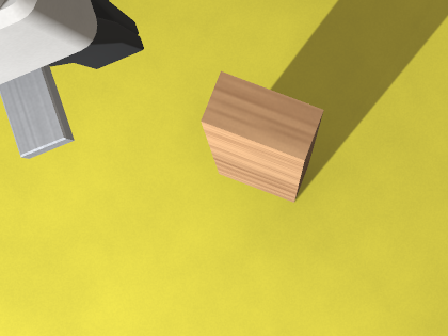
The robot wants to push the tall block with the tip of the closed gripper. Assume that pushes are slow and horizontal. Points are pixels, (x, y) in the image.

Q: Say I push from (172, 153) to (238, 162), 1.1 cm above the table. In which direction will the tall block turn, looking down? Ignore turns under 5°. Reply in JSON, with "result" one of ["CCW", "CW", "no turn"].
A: {"result": "no turn"}
